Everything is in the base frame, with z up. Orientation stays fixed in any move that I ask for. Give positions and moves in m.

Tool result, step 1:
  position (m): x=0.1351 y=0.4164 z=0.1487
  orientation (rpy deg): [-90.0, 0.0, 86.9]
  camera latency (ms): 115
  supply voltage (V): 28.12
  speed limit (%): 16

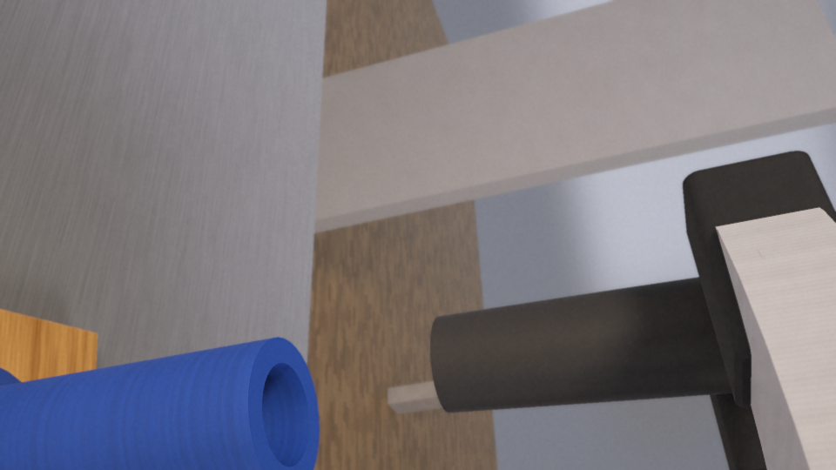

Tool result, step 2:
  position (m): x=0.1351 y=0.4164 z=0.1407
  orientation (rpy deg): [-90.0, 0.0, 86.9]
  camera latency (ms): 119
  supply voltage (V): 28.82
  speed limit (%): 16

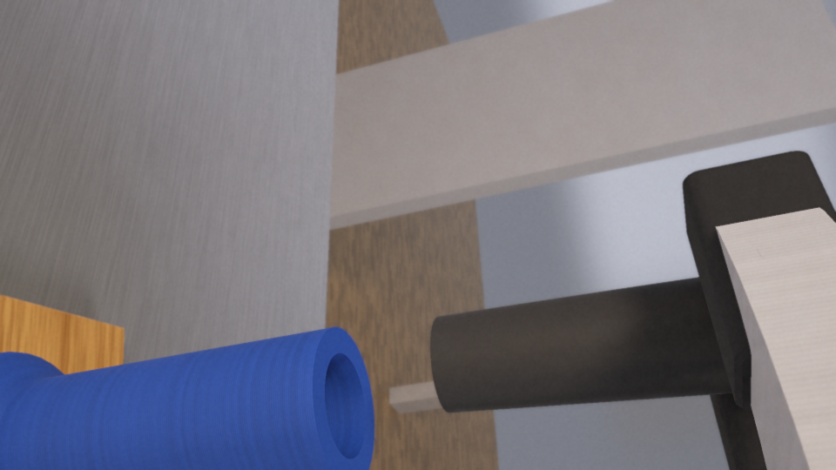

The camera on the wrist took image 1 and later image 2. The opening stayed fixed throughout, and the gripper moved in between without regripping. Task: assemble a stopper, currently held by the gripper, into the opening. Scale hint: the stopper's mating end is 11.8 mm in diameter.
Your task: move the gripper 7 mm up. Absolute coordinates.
x=0.1351 y=0.4164 z=0.1477

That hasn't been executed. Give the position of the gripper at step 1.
x=0.1351 y=0.4164 z=0.1487
